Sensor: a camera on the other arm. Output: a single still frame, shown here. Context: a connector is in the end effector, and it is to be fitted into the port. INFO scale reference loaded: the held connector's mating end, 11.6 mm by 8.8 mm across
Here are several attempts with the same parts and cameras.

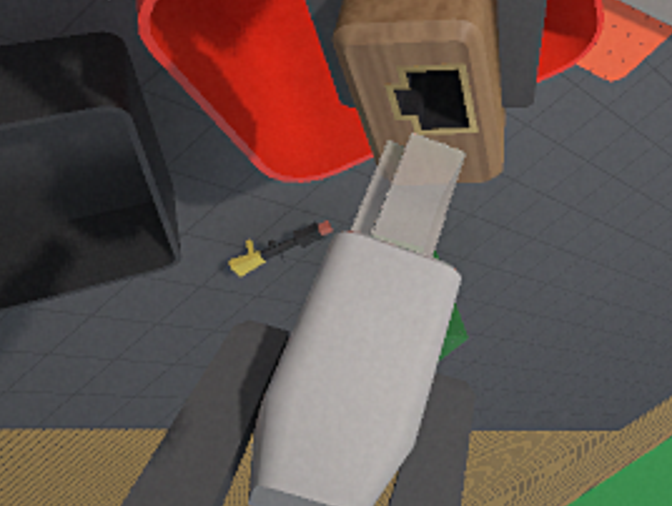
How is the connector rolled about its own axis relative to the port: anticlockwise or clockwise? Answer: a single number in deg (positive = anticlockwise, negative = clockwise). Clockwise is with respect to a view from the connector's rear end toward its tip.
-24.3
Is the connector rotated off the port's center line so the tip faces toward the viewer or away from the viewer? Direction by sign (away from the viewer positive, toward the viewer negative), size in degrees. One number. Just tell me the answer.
-3.2
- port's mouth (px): (439, 100)
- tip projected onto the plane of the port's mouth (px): (437, 87)

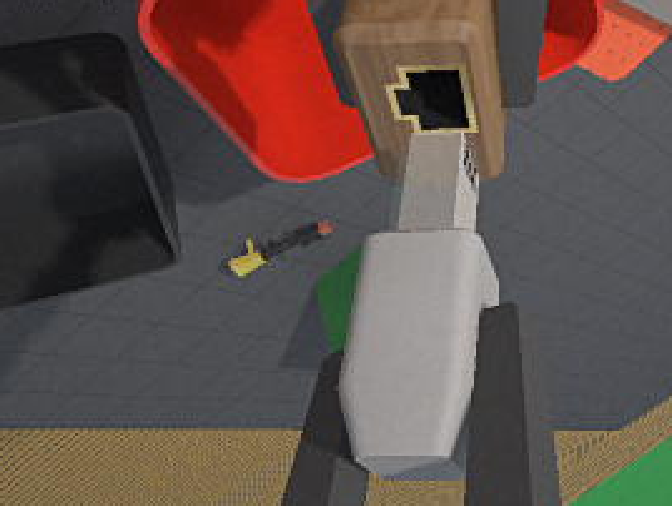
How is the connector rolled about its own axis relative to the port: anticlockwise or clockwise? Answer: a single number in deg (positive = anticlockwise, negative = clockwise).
3.5
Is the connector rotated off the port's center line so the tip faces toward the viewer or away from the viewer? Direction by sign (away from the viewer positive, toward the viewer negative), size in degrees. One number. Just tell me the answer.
-4.9
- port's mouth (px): (439, 100)
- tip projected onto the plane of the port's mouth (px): (450, 115)

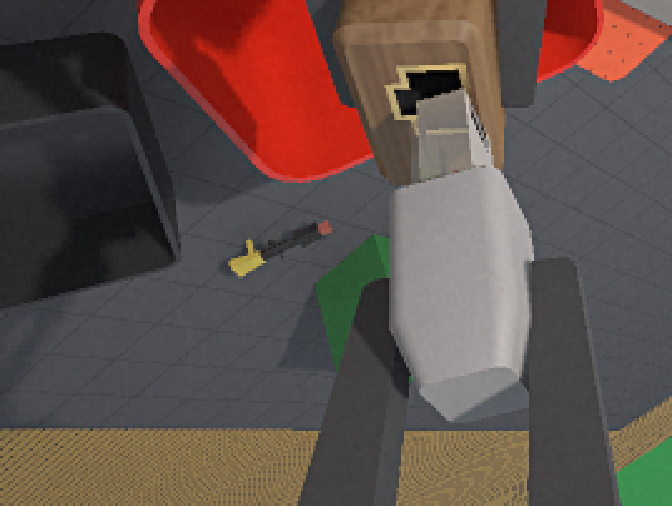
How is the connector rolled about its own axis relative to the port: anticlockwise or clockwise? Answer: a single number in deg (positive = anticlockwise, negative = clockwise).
10.9
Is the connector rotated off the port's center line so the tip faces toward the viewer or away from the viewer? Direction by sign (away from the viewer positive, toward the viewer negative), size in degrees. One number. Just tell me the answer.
1.8
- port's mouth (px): (439, 100)
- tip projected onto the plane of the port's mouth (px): (455, 111)

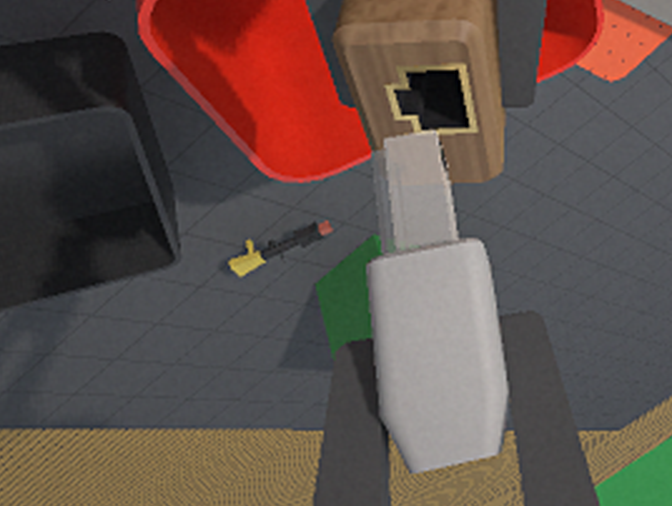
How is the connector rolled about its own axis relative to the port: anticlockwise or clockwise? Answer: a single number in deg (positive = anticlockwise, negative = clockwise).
-1.5
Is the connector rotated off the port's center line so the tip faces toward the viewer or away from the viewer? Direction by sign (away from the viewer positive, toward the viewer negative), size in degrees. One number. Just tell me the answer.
-16.1
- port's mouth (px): (439, 100)
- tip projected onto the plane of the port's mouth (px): (421, 110)

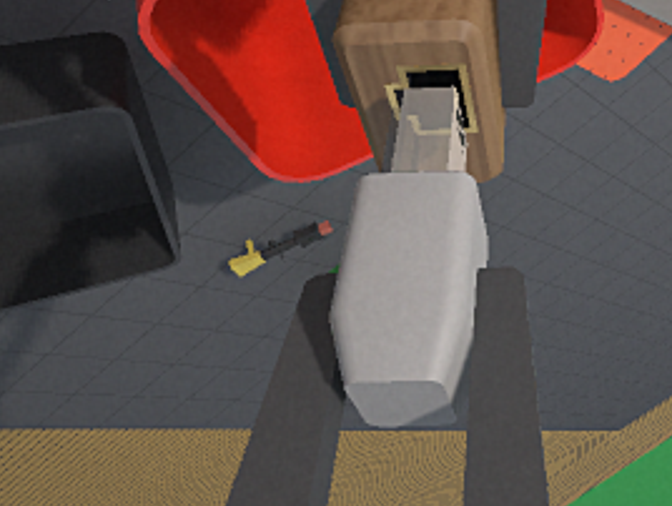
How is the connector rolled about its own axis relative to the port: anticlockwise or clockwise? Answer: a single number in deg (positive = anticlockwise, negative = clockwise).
0.0
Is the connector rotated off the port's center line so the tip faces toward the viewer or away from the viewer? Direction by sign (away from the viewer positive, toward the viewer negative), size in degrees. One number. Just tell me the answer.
0.0
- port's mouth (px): (439, 100)
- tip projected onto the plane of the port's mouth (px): (439, 100)

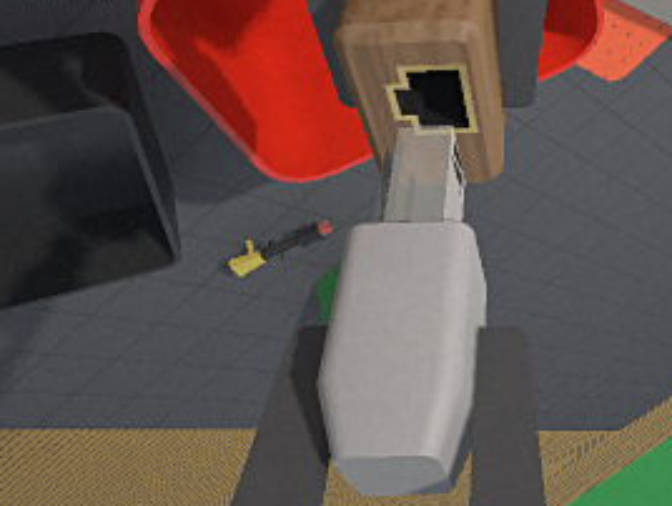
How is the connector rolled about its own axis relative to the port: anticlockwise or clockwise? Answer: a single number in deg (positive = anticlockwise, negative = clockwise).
0.0
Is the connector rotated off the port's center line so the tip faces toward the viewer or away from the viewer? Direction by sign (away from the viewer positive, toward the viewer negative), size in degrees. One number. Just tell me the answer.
0.0
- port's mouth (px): (439, 100)
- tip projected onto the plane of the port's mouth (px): (439, 100)

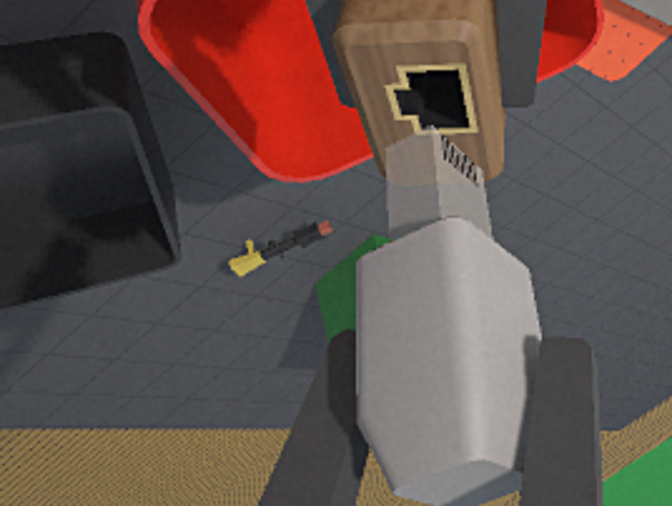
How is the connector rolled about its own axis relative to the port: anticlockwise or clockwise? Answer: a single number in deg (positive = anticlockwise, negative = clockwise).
24.7
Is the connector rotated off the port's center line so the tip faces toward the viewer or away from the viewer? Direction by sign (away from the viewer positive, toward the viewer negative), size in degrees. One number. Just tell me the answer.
1.9
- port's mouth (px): (439, 100)
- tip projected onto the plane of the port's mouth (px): (442, 92)
